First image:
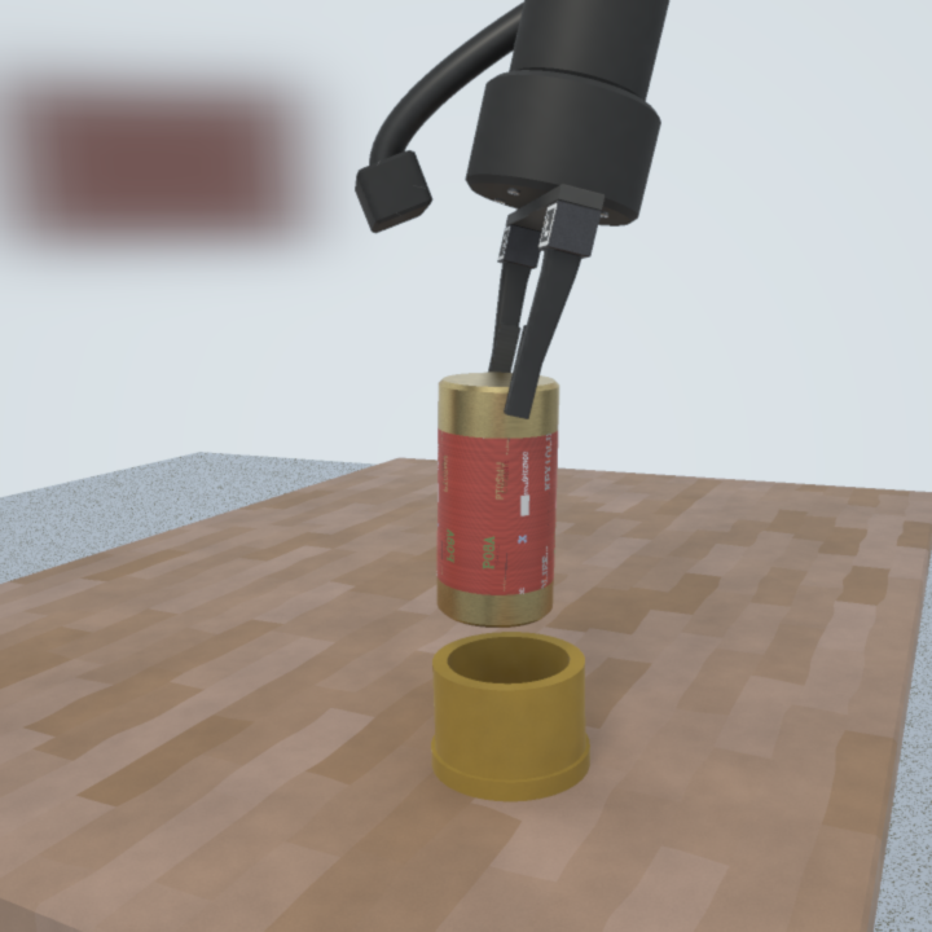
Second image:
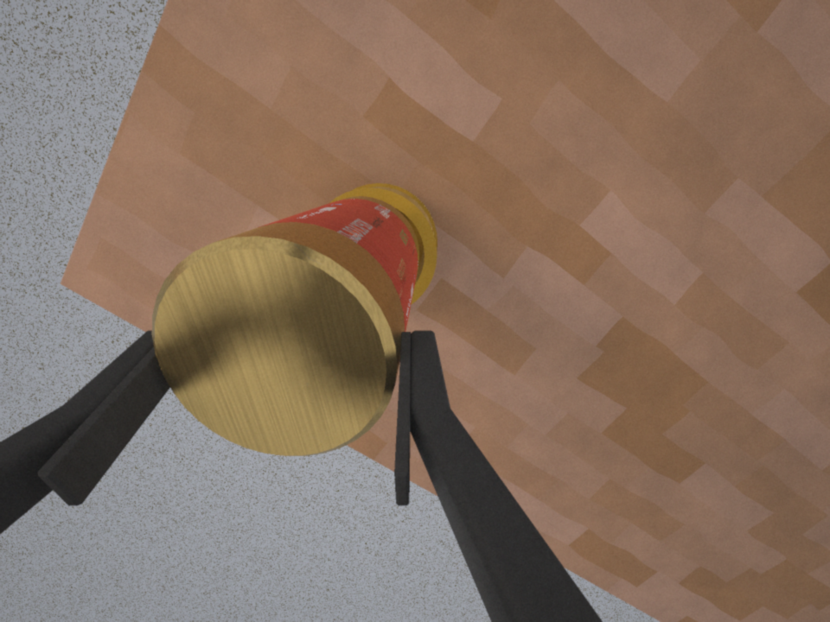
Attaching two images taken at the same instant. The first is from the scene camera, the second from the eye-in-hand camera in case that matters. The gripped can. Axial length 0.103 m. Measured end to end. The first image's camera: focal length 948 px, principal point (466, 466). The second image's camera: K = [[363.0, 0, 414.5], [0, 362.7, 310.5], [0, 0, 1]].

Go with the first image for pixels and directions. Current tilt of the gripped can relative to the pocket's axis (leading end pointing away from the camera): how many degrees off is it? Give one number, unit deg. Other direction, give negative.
+2
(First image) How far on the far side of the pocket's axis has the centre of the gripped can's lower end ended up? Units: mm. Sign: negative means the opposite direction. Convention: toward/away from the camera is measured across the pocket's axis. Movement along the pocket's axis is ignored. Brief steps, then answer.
The first image: leading end at (494, 607), pocket at (508, 658)
The second image: leading end at (364, 253), pocket at (372, 255)
Let g be the gap along the axis, d the offset away from the first image's camera, and s the offset to the right in the first image
s ≈ -5.6 mm
In the first image it looks 22.7 mm out along the axis: 0.93 g + 0.38 d = 22.7
In the second image it looks -3.7 mm across the axis (right is positive): 0.9 d + 0.43 s = -3.7
Solving: g = 25.0 mm, d = -1.4 mm
Final answer: -1.4
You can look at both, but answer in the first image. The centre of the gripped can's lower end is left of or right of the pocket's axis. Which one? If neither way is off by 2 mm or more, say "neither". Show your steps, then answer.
Leading end at (494, 607), pocket at (508, 658)
Gap along the axis ≈ 25.1 mm
Pushed straight in, it lands at (496, 660)
Its miss has a component of 12.3 px left
Scale that way ≈ 2.19 px/mm
Offset = 12.3 / 2.19 = 5.6 mm
Final answer: left
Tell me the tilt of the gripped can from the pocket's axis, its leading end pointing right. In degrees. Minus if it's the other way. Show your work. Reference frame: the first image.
Leading end at (494, 607)
50 mm back along its center line: (496, 500)
If it were straight, that would be at (492, 499)
The difference has a component of 4.6 px right
At about 2.27 px/mm, that's 4.6 / 2.27 = 2.0 mm
Its rear end leans asin(2.0 / 50) = 2° that way, so its leading end points left
Final answer: -2
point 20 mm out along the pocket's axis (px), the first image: (507, 617)
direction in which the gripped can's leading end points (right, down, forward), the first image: [-0.01, 0.98, 0.22]
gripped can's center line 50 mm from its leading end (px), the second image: (336, 286)
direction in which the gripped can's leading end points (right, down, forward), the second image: [0.06, -0.37, 0.93]
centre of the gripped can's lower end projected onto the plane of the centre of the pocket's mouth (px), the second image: (371, 244)
